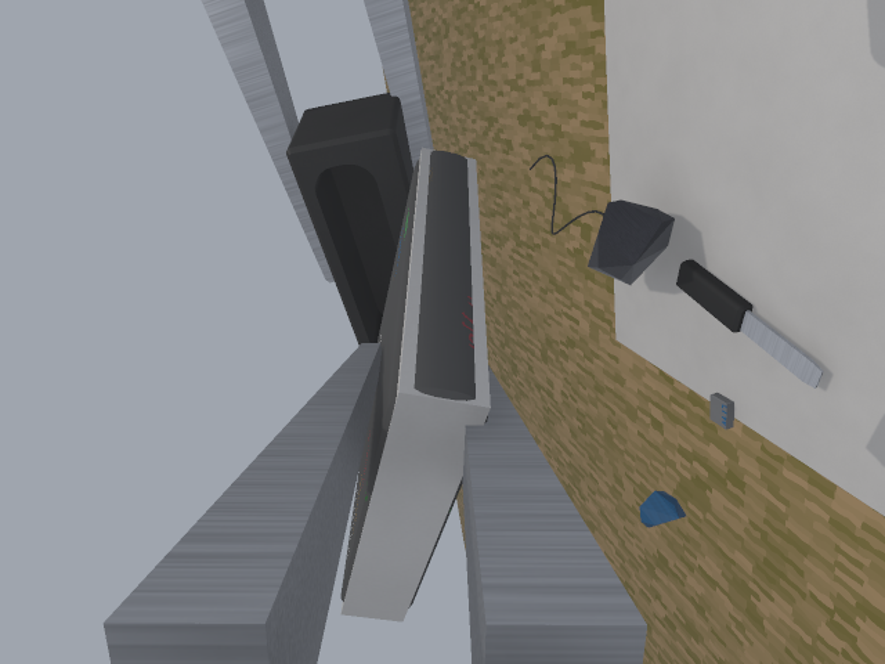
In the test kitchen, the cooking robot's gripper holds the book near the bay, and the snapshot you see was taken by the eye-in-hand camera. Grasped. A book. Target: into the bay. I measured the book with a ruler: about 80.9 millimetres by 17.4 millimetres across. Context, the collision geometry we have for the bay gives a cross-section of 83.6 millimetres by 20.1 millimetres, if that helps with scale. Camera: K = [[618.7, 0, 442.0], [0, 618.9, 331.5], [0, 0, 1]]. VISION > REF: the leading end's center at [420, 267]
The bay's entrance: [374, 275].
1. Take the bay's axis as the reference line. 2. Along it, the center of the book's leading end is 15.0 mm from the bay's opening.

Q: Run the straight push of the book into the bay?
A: Not yet. Turn the book 24 degrees counterclockwise, as seen from its back end. Move the book 15.1 mm left and 15.3 mm away from the camera. Then guide it straight in.
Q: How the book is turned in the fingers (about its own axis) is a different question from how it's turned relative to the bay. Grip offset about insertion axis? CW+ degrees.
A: +12°
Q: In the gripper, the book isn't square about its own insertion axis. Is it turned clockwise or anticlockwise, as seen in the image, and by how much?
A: clockwise, 12°
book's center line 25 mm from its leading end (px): [417, 317]
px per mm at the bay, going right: 2.9
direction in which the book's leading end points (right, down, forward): [0.02, -0.65, 0.76]
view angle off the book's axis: 35 degrees
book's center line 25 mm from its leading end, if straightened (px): [418, 317]
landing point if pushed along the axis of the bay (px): [421, 242]
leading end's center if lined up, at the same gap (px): [370, 301]
